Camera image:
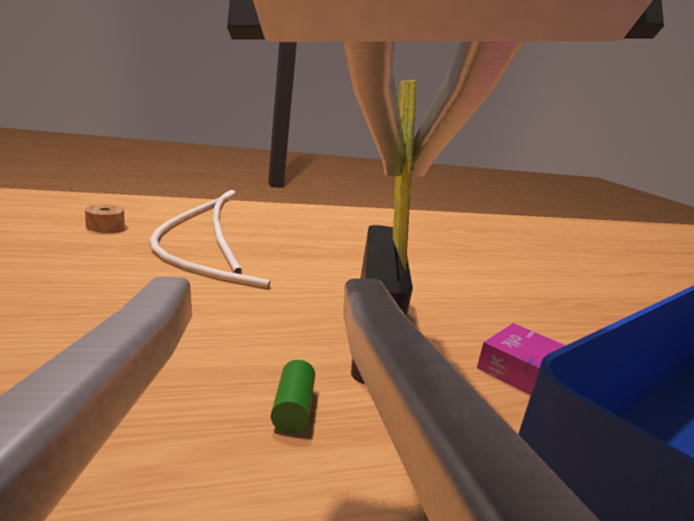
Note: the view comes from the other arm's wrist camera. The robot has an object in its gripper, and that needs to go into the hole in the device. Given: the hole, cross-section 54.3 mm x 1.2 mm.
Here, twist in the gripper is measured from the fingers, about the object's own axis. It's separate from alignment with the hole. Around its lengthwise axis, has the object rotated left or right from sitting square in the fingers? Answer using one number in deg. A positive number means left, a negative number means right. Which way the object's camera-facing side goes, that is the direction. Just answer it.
-4
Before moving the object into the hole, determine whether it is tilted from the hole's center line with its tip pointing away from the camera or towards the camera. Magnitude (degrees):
0 degrees
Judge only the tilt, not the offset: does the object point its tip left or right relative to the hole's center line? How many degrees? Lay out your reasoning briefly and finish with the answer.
Tip at (398, 252)
50 mm back along its center line: (403, 157)
If it were straight, that would be at (416, 158)
The difference has a component of 12.5 px left
At about 2.02 px/mm, that's 12.5 / 2.02 = 6.2 mm
Its upper end leans asin(6.2 / 50) = 7° that way, so its tip points right
Answer: Right, 7 degrees
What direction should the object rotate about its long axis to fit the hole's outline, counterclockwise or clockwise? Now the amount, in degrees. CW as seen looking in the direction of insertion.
Clockwise, 4 degrees
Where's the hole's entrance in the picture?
(397, 262)
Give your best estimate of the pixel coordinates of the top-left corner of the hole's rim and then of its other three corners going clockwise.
(394, 246), (396, 246), (400, 280), (398, 280)
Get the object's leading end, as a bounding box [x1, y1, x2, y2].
[392, 238, 405, 269]
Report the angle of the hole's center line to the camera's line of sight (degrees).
70 degrees
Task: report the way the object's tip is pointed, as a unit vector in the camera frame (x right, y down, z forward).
[0.00, 0.94, 0.34]
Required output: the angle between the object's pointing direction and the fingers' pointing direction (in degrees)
59 degrees
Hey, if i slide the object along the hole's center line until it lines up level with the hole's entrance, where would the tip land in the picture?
(397, 261)
